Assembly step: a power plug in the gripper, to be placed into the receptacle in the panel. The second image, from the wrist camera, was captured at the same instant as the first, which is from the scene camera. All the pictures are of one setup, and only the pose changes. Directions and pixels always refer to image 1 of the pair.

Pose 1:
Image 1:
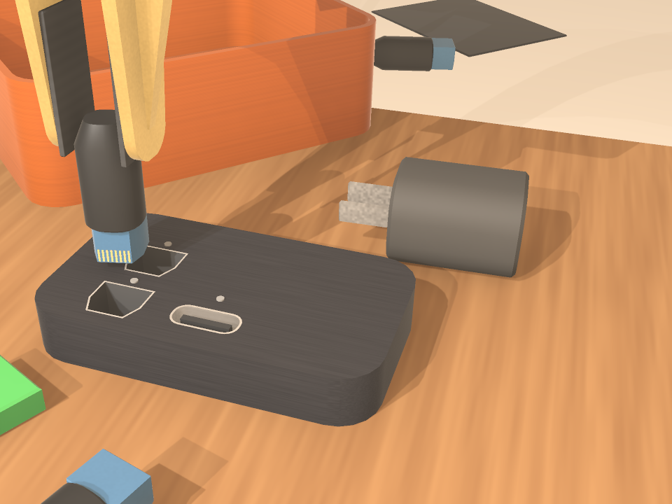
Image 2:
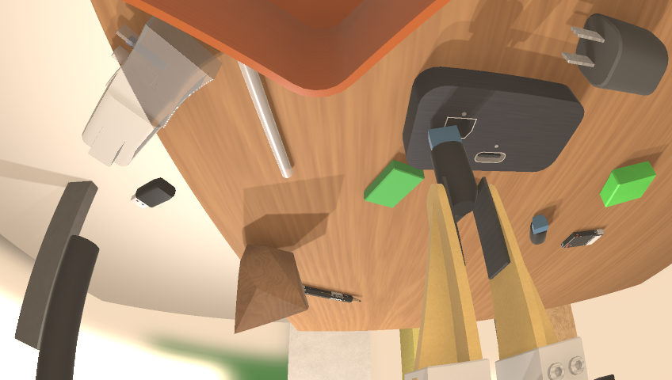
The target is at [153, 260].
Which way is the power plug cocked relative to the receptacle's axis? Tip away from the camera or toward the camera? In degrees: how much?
0°

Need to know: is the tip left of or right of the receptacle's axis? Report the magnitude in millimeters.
8.2 mm left
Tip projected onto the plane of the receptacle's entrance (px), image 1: [121, 260]

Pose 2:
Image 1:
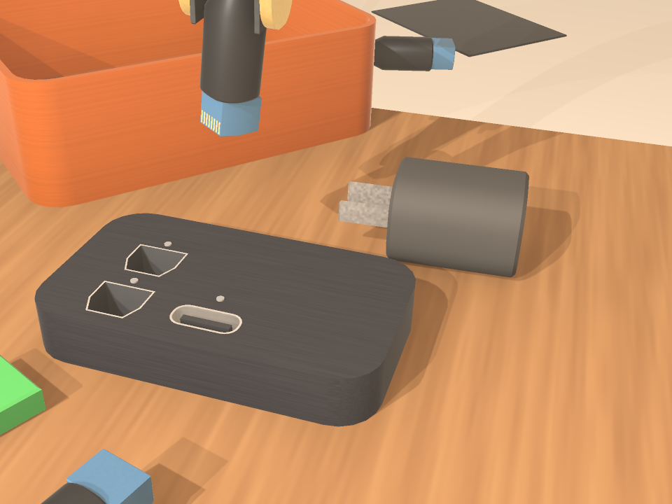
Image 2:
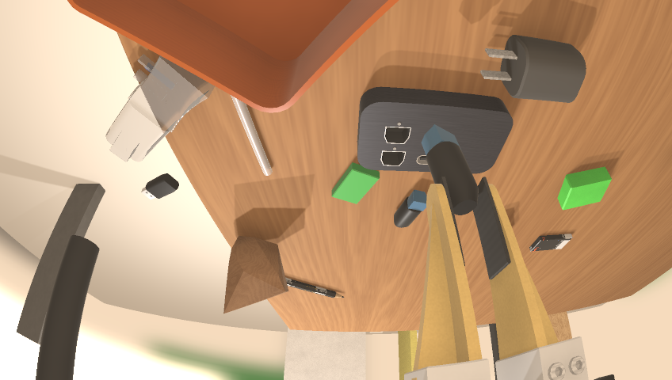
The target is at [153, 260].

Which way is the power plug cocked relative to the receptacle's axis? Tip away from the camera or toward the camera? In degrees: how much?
3° away

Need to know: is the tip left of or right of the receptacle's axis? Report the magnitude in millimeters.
22.1 mm right
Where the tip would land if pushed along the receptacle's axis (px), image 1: [231, 221]

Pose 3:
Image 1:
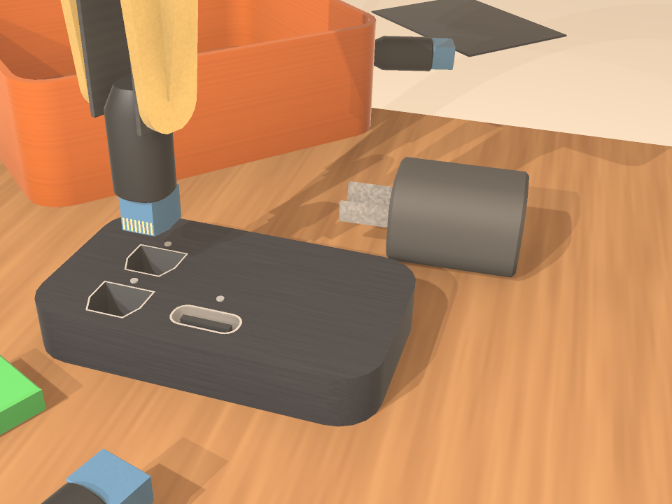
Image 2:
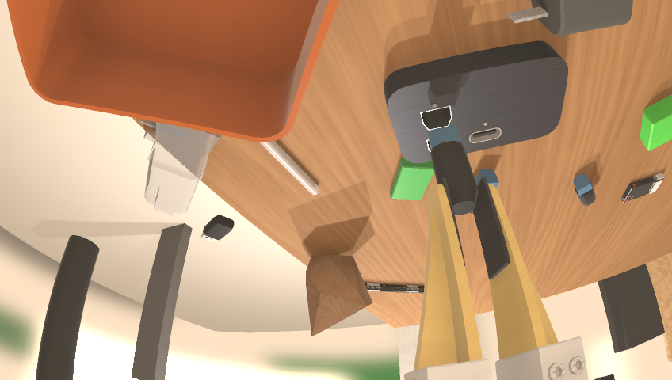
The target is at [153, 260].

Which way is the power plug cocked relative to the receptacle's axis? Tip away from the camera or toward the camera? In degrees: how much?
0°

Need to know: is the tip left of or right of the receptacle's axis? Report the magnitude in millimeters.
0.1 mm left
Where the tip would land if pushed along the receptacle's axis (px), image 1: [152, 260]

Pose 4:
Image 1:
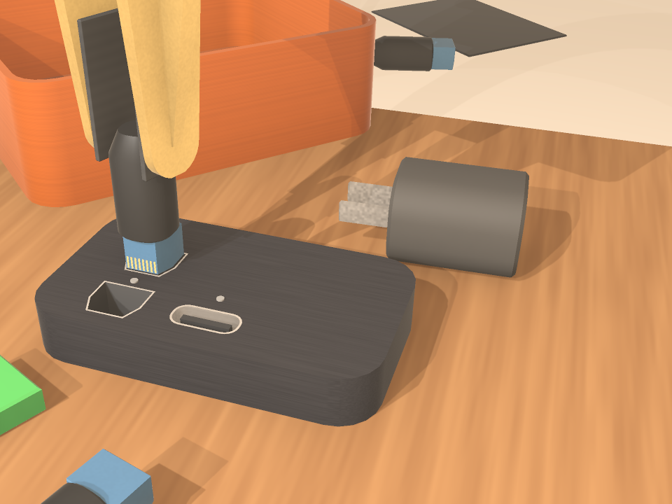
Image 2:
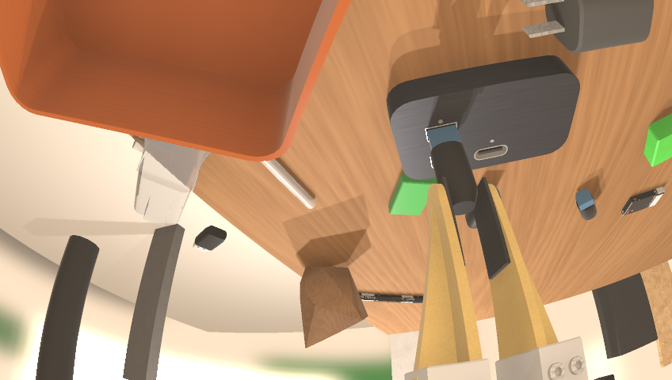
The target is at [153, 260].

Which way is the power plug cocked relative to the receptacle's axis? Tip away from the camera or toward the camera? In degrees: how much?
0°

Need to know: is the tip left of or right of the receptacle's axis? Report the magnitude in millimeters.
0.2 mm left
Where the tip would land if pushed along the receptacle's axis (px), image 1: [152, 261]

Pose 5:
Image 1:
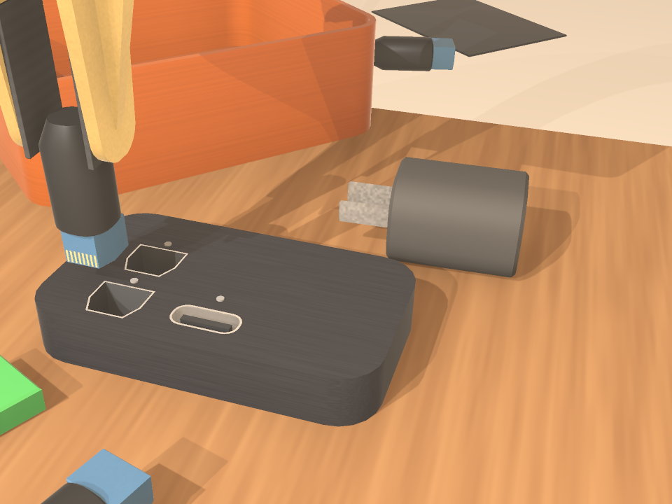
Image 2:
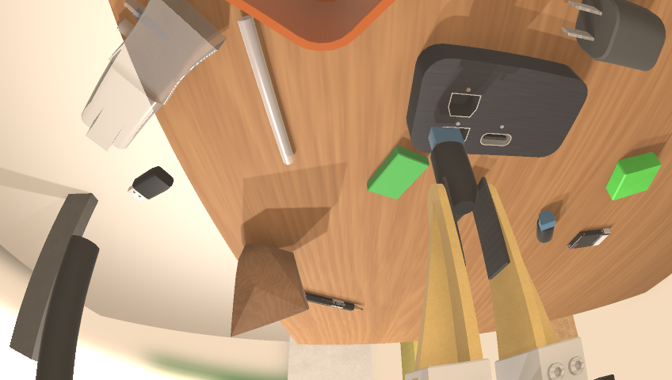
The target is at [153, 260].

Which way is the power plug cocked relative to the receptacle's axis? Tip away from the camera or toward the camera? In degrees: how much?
3° away

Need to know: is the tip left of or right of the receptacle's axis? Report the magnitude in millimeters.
14.3 mm left
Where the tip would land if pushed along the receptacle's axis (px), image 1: [98, 278]

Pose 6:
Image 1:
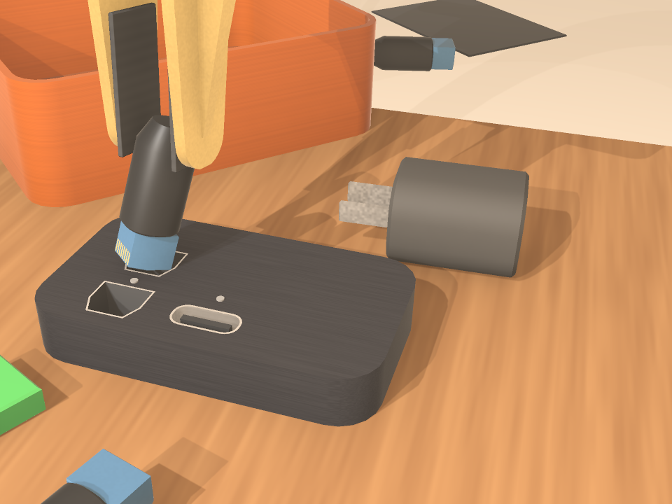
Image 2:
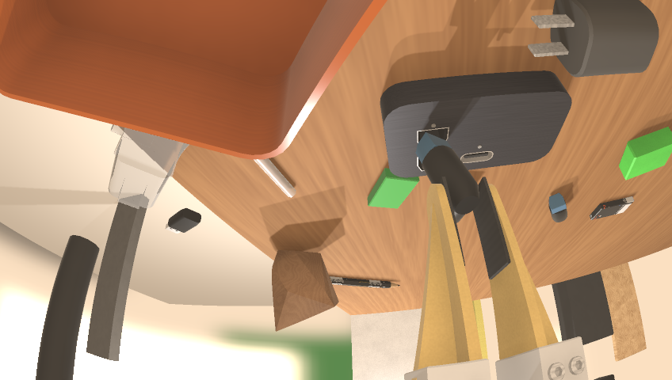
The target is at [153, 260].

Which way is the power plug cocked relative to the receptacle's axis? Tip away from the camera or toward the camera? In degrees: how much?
5° toward

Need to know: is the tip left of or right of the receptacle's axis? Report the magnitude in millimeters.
3.0 mm left
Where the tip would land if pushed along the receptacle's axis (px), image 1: [141, 264]
